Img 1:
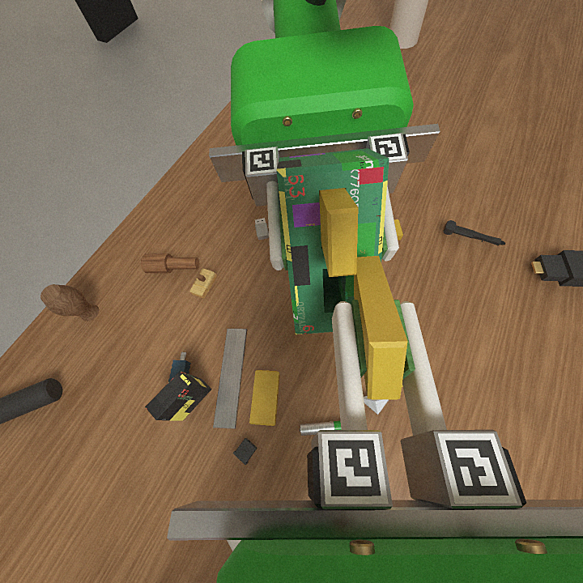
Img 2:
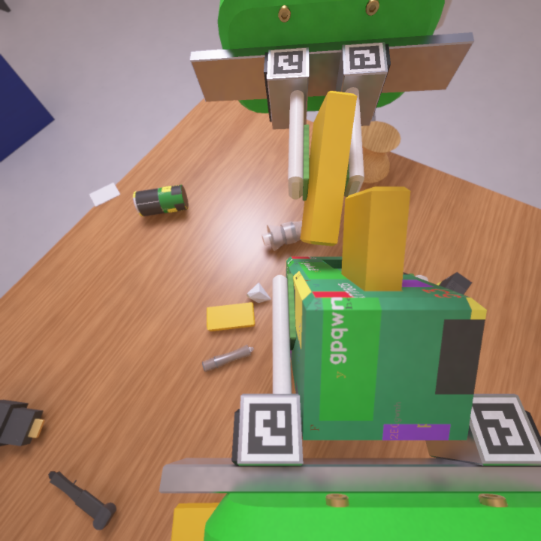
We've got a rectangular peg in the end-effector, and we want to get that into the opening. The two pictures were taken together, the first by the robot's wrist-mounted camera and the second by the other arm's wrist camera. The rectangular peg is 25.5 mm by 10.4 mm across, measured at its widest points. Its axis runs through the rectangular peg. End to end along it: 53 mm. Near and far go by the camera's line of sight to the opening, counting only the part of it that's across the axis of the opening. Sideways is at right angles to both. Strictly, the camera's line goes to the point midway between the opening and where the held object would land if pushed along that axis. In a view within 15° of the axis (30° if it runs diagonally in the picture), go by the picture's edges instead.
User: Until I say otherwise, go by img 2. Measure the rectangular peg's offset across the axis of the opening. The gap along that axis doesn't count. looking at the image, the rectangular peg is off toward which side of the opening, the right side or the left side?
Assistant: the left side
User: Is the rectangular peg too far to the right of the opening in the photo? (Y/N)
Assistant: N
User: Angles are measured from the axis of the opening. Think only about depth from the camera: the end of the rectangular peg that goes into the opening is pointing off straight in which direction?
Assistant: Toward the camera
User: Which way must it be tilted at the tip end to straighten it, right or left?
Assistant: right
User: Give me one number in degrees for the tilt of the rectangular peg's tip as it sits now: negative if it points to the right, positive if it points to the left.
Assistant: +5°
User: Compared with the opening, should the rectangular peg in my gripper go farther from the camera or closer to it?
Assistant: It should go farther from the camera.
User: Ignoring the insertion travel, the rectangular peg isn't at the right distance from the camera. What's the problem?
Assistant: It's too close to the camera.
